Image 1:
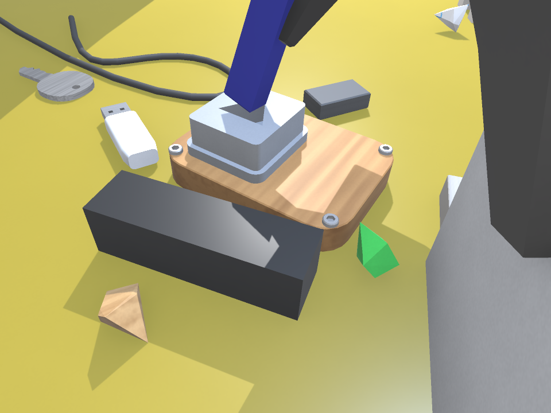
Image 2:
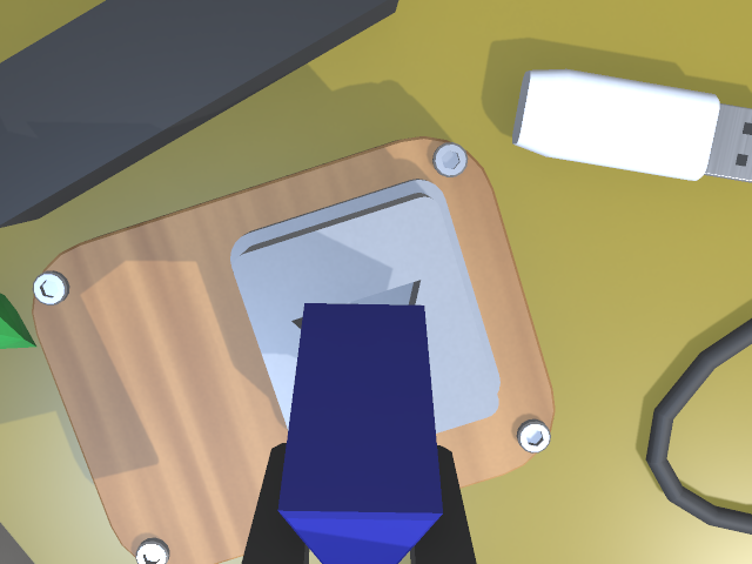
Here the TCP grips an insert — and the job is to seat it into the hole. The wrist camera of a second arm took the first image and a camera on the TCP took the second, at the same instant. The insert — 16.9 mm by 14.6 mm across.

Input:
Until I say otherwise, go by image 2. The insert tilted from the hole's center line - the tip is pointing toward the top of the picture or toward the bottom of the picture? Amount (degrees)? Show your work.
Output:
Tip at [364, 330]
30 mm back along its center line: [361, 475]
If it were straight, that would be at [365, 386]
The difference has a component of 95.5 px toward the bottom of the picture
At about 8.52 px/mm, that's 95.5 / 8.52 = 11.2 mm
Its back end leans asin(11.2 / 30) = 22° that way, so its tip points toward the top of the picture
Final answer: up, 22°
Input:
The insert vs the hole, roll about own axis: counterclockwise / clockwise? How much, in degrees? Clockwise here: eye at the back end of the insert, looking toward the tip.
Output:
clockwise, 19°
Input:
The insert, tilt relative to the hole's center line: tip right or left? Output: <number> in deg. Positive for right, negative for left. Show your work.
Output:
Tip at [364, 330]
30 mm back along its center line: [361, 475]
If it were straight, that would be at [365, 386]
The difference has a component of 4.7 px left
At about 8.84 px/mm, that's 4.7 / 8.84 = 0.5 mm
Its back end leans asin(0.5 / 30) = 1° that way, so its tip points right
Final answer: 1
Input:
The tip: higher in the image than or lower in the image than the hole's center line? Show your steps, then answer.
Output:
Tip at [364, 330], hole at [367, 337]
Gap along the axis ≈ 3.4 mm
Pushed straight in, it lands at [363, 326]
Its miss has a component of 10.8 px toward the top of the picture
Scale that way ≈ 6.62 px/mm
Offset = 10.8 / 6.62 = 1.6 mm
Final answer: higher
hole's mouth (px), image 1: [248, 110]
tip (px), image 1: [246, 104]
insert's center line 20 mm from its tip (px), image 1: [263, 50]
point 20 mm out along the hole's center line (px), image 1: [248, 59]
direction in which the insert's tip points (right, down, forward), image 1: [-0.33, 0.82, 0.47]
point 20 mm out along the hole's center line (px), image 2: [369, 370]
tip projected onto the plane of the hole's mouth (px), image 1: [246, 112]
